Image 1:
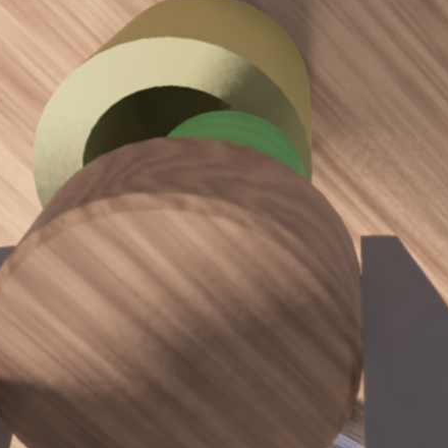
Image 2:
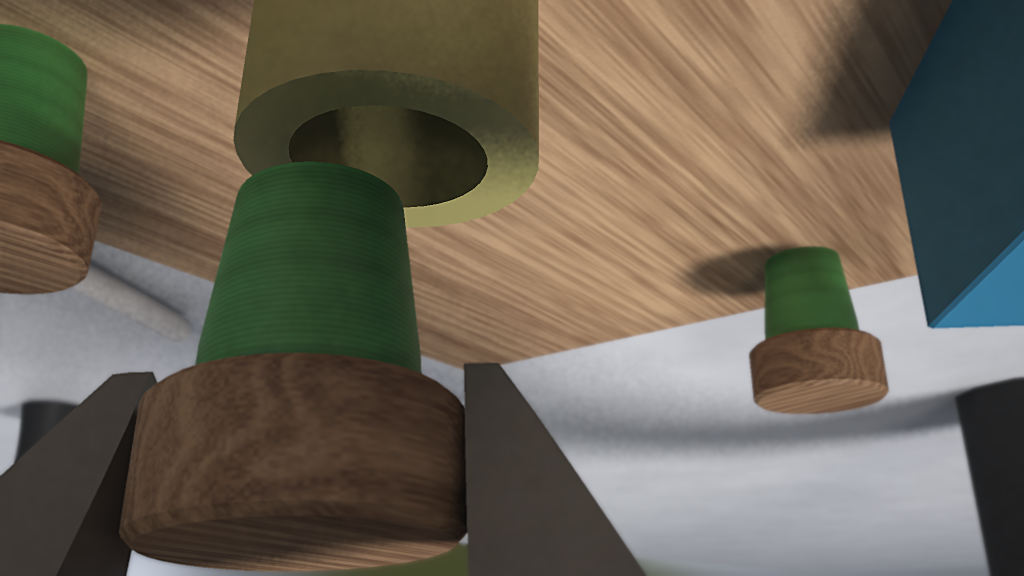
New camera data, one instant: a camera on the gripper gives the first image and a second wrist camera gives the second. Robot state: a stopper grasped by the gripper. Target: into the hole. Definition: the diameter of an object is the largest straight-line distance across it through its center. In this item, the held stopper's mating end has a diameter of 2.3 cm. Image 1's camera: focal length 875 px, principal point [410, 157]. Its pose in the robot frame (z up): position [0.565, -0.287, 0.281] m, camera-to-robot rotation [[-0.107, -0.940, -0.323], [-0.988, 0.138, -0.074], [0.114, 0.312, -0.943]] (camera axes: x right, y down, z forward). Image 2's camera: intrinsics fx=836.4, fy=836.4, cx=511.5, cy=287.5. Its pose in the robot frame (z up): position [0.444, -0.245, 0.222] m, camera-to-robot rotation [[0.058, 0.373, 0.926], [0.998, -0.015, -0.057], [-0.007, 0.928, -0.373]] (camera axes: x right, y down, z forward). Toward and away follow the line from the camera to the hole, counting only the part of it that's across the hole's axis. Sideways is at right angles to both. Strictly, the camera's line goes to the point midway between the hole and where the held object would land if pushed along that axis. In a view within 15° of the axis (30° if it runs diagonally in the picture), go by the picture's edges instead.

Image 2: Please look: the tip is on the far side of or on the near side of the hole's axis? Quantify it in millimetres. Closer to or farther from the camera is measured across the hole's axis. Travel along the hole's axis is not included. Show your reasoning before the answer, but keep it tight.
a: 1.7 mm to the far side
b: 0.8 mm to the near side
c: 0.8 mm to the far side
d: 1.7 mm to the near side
Image 2: tip at [321, 208], hole at [389, 161]
Image 1: tip at [229, 182], hole at [175, 172]
Let g be the gap along the axis, d the offset away from image 2's camera, and s the offset to the right in image 2
s ≈ -7.3 mm
In image 2 it looks 6.1 mm out along the axis: 0.87 g + 0.5 d + 0.02 s = 6.1
In image 1 it looks -1.3 mm out along the axis: 0.35 g - 0.9 d + 0.27 s = -1.3
Solving: g = 6.2 mm, d = 1.7 mm
Final answer: a

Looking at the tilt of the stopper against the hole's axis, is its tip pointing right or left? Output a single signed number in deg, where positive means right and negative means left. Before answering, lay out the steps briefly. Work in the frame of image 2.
Tip at [321, 208]
30 mm back along its center line: [305, 464]
If it were straight, that would be at [294, 469]
The difference has a component of 11.3 px right
At about 10.14 px/mm, that's 11.3 / 10.14 = 1.1 mm
Its rear end leans asin(1.1 / 30) = 2° that way, so its tip points left
Final answer: -2

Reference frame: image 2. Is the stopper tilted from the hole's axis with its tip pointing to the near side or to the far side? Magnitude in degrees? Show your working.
If it were straight, the stopper would be seen about 63° from end-on
It's seen about 58° from end-on
Its rear end leans 63 - 58 = 5° to the near side, so its tip points to the far side
Final answer: Far side, 5°
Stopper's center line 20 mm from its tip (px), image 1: [205, 262]
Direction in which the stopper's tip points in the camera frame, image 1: [-0.06, -0.39, 0.92]
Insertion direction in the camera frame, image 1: [-0.11, -0.31, 0.94]
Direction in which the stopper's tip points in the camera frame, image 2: [-0.05, -0.89, 0.44]
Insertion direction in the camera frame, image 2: [0.01, -0.93, 0.37]
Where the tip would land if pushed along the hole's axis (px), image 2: [326, 162]
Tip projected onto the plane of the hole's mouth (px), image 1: [233, 166]

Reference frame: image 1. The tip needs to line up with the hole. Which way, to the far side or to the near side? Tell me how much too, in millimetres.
Far side, 3.2 mm

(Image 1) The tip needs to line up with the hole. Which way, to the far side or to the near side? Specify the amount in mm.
Far side, 3.2 mm

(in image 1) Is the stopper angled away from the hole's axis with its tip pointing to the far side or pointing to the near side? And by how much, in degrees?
Near side, 5°

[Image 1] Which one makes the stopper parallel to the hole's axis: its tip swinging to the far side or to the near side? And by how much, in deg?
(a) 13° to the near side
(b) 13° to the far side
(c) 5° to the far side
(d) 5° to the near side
c
